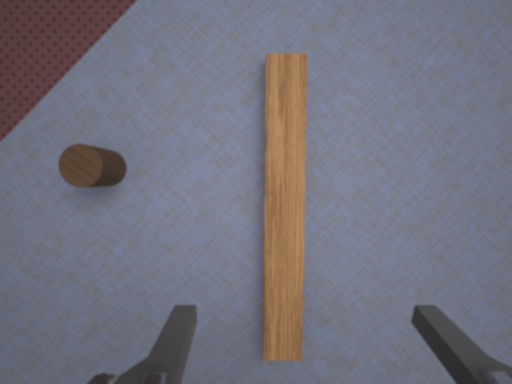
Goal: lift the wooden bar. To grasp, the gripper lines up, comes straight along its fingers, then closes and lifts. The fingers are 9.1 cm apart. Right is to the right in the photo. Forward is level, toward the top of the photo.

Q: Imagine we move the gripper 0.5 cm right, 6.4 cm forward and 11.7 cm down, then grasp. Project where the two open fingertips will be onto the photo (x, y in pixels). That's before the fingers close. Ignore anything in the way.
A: (230, 171) and (337, 171)

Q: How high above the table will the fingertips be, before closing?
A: 1.5 cm

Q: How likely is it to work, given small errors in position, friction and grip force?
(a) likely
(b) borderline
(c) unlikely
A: b
